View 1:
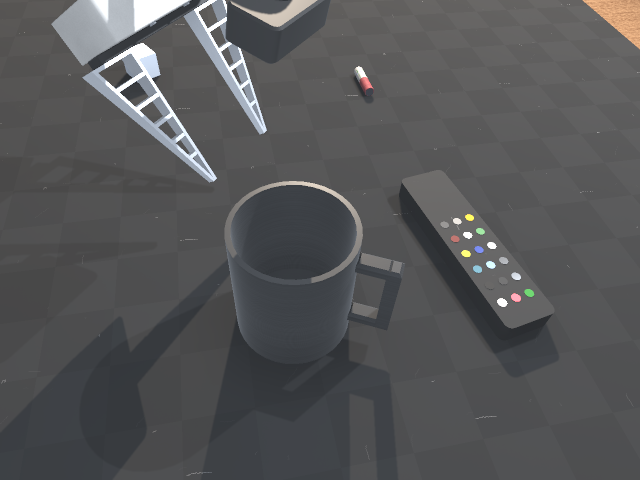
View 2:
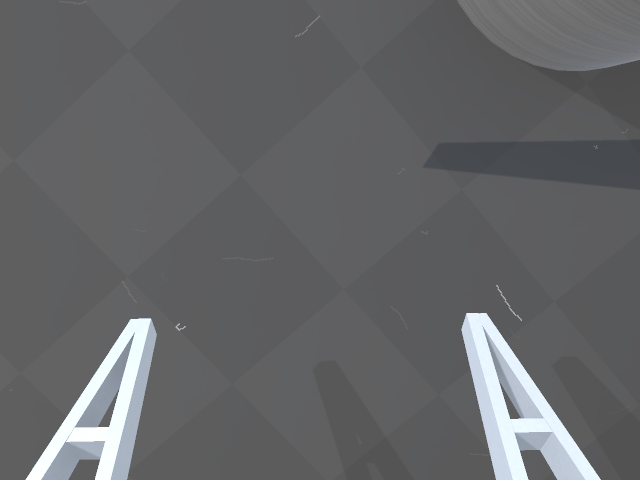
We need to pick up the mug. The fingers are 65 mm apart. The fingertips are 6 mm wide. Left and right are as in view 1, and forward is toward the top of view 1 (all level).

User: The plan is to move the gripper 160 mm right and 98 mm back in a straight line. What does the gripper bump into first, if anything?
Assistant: The mug
